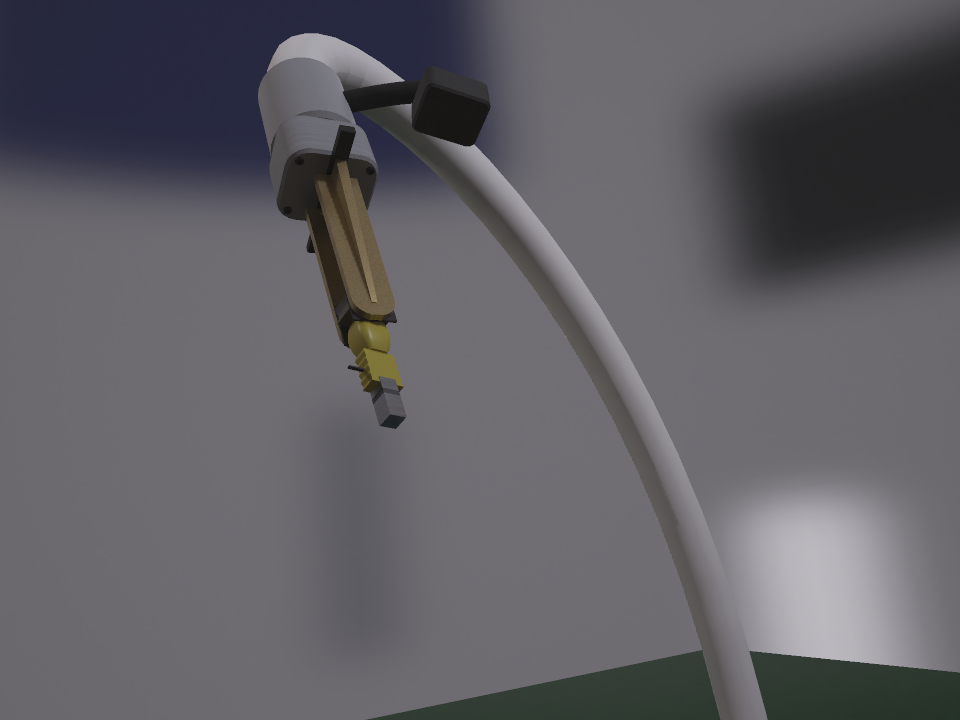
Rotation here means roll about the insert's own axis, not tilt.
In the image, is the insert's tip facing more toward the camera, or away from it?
toward

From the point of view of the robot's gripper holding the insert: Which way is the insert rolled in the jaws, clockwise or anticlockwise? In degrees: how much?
16° anticlockwise

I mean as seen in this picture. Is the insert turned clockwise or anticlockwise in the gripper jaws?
clockwise

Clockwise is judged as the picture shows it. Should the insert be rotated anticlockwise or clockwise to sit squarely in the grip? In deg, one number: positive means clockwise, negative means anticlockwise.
-16
